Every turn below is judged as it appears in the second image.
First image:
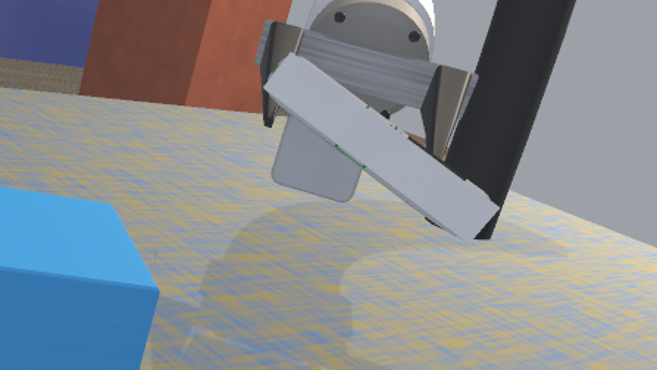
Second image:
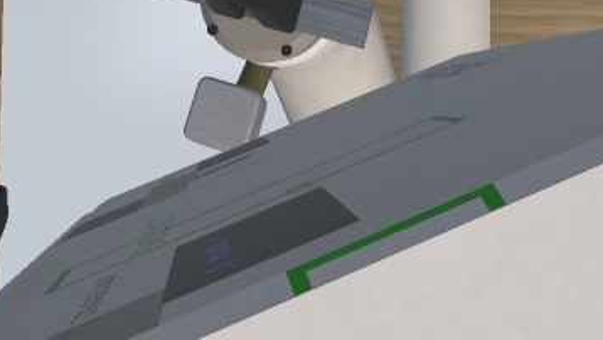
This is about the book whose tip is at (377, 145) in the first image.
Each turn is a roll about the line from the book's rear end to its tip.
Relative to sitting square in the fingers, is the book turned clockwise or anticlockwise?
Anticlockwise
